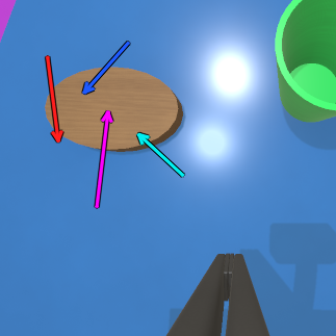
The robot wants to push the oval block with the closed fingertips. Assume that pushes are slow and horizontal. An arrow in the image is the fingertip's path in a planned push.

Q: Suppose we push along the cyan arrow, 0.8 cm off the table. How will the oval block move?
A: It slides along with almost no turn.
